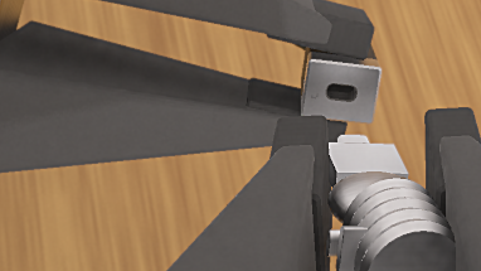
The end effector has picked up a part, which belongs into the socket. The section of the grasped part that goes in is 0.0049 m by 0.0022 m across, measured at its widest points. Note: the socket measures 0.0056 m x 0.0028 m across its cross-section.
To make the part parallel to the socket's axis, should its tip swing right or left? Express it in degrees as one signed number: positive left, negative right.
-5.6

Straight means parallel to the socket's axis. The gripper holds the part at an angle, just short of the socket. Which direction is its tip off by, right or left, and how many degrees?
Left, 5.6 degrees

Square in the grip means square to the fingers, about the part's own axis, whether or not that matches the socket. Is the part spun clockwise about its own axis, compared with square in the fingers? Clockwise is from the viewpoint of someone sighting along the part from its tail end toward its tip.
Yes

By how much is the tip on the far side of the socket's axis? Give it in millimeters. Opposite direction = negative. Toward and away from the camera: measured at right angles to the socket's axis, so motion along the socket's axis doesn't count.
1

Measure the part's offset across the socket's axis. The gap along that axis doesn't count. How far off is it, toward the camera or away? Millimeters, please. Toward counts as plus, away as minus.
-1 mm

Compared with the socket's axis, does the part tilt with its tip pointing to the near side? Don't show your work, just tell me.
Yes

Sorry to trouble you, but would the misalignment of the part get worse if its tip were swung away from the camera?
No

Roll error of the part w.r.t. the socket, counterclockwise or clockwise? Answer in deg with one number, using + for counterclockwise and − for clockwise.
2.0
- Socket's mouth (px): (341, 92)
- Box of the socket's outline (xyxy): [326, 84, 356, 100]
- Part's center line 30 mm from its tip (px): (392, 226)
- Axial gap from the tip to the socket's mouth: 23 mm
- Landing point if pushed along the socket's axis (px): (344, 98)
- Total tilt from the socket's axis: 6.0°
